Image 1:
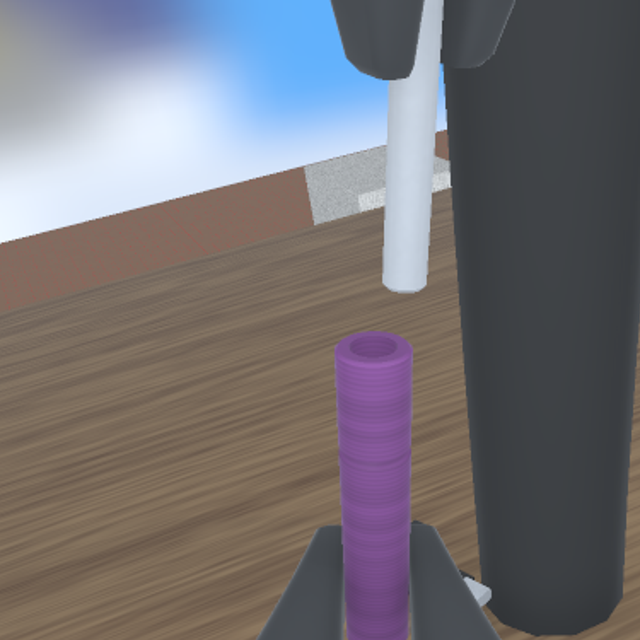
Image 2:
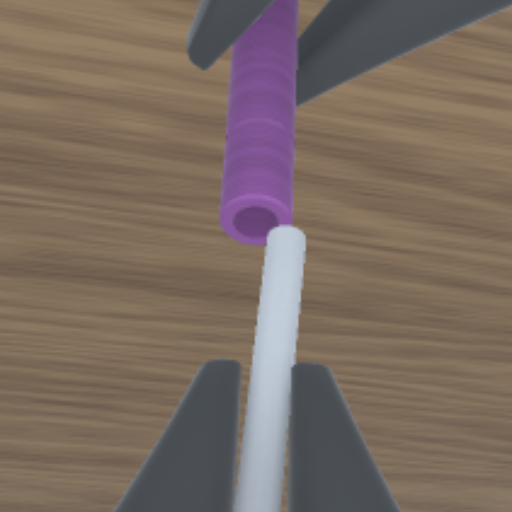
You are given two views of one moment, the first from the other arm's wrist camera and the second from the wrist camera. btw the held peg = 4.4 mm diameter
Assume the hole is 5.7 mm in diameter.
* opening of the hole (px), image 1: (373, 346)
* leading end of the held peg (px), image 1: (404, 286)
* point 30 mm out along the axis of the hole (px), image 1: (369, 59)
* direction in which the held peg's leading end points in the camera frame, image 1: [-0.04, 0.83, 0.55]
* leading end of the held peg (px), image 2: (287, 236)
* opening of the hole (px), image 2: (255, 222)
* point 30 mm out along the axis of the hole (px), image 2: (245, 421)
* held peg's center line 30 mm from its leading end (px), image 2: (262, 461)
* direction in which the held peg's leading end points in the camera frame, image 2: [0.08, -0.79, 0.61]
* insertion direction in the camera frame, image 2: [0.02, -0.79, 0.62]
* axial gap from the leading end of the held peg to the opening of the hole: 11.2 mm
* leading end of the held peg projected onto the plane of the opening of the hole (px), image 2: (289, 166)
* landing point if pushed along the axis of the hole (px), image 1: (403, 387)
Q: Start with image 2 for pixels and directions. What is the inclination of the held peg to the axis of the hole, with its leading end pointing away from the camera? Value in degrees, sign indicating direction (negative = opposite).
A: -1
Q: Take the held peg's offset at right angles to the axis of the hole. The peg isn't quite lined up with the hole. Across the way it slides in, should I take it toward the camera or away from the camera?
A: away
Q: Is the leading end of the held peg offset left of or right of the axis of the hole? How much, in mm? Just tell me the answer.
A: right, 3.8 mm
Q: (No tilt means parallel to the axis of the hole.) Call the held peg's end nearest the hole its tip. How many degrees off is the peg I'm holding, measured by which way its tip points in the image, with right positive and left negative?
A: 3°
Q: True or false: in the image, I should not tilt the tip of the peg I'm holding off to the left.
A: False
